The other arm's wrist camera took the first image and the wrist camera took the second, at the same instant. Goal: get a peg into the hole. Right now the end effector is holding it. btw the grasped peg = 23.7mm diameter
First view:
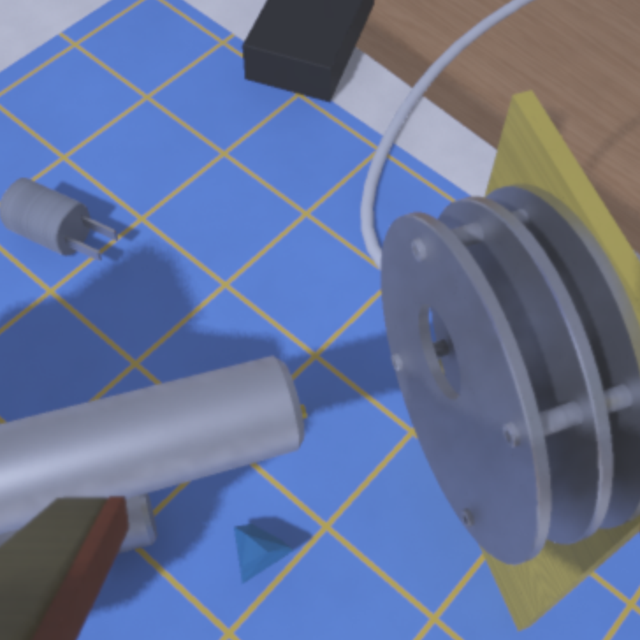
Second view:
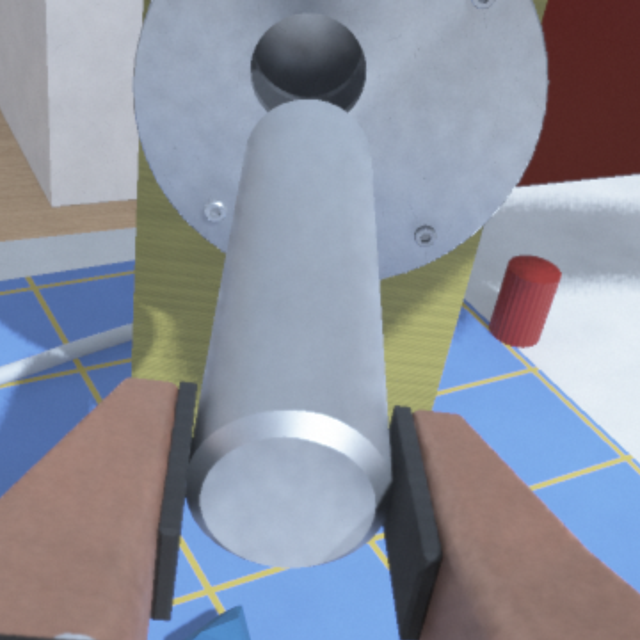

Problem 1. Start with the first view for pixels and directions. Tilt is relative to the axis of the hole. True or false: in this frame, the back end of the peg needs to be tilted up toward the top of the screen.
False
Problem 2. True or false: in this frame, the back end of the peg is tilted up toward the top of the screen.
True
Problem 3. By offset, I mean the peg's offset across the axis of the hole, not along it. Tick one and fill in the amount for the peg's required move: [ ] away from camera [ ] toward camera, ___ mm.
Toward camera, 1.1 mm
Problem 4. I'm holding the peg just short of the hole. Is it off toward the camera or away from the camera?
It's off away from the camera.
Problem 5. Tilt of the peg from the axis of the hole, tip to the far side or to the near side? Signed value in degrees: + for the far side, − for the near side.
1
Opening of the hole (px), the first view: (438, 352)
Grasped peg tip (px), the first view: (292, 401)
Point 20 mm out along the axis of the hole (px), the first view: (364, 376)
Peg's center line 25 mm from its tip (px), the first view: (190, 428)
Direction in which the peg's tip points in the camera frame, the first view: [0.94, -0.25, 0.24]
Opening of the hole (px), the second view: (308, 73)
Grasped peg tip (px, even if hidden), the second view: (308, 157)
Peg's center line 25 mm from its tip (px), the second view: (304, 216)
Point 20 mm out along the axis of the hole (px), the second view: (308, 110)
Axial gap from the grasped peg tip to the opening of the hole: 38.6 mm
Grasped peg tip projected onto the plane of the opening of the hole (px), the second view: (307, 78)
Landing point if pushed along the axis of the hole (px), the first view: (438, 354)
